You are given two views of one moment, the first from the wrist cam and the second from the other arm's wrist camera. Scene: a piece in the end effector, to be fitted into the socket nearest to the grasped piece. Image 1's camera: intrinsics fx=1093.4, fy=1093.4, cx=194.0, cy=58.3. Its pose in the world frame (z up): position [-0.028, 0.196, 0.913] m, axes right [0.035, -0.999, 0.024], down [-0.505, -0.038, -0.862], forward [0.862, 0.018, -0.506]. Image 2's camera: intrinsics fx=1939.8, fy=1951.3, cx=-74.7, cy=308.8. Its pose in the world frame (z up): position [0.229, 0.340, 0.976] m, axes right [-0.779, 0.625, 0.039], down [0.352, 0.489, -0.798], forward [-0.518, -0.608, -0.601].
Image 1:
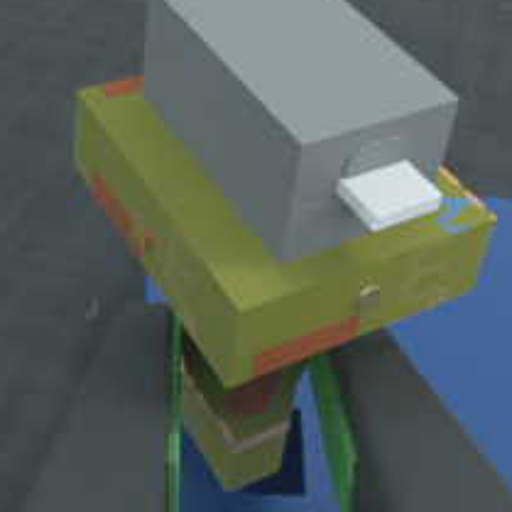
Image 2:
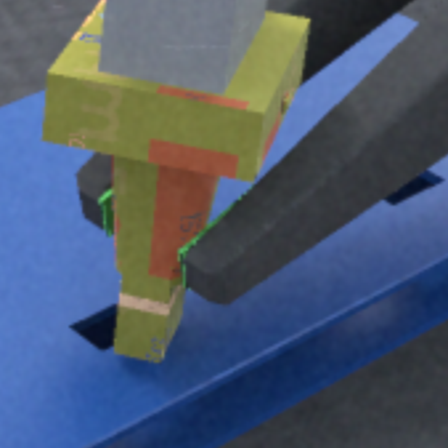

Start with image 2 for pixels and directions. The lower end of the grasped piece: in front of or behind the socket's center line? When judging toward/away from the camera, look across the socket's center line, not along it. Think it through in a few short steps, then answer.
Image 2: tip at (147, 337), socket at (117, 322)
Image 1: tip at (225, 442), socket at (273, 449)
Let g be the gap along the axis, d the offset away from image 2's camera, and s the offset to the right in image 2
s ≈ 4.5 mm
In image 2 it looks -1.5 mm out along the axis: 0.8 g + 0.6 d - 0.01 s = -1.5
In image 1 it looks 0.1 mm out along the axis: 0.65 g - 0.51 d - 0.56 s = 0.1
Solving: g = 1.0 mm, d = -3.8 mm
Final answer: in front
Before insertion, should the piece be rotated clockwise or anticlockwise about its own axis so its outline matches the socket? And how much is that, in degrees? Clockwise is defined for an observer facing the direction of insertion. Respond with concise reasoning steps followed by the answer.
Across its tip, its midline runs from (125, 332) to (170, 342)
Matched to the socket, that would run from (131, 327) to (163, 347)
So it's rolled about 31° anticlockwise
Final answer: clockwise, 31°
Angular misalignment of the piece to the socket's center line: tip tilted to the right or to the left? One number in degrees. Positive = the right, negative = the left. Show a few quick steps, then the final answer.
Tip at (147, 337)
50 mm back along its center line: (188, 9)
If it were straight, that would be at (190, 25)
The difference has a component of 3.7 px to the left
At about 7.83 px/mm, that's 3.7 / 7.83 = 0.5 mm
Its upper end leans asin(0.5 / 50) = 1° that way, so its tip points to the right
Final answer: 1
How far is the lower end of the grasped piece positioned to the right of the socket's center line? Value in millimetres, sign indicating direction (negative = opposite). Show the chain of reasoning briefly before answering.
Tip at (147, 337), socket at (117, 322)
Gap along the axis ≈ 1.0 mm
Pushed straight in, it lands at (146, 342)
Its miss has a component of 31.4 px to the right
Scale that way ≈ 6.97 px/mm
Offset = 31.4 / 6.97 = 4.5 mm
Final answer: 4.5
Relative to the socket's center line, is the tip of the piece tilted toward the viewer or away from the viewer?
toward
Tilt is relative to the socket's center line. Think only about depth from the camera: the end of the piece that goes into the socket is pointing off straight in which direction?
Toward the camera
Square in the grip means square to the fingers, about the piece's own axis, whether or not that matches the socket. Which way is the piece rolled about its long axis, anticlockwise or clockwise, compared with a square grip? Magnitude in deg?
anticlockwise, 29°
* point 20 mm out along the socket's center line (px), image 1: (284, 326)
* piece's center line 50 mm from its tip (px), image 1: (283, 110)
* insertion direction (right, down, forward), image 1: [-0.02, 0.86, 0.51]
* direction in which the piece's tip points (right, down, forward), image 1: [-0.09, 0.82, 0.56]
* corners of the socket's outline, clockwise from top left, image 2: (68, 326), (133, 294), (167, 319), (101, 351)
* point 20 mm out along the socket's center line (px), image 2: (132, 207)
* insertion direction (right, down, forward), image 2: [-0.04, 0.80, 0.60]
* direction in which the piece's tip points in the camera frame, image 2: [-0.05, 0.85, 0.52]
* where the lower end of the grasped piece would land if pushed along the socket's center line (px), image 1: (224, 448)
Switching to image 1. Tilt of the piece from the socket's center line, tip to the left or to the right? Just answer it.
left
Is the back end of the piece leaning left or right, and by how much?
Right, 4°
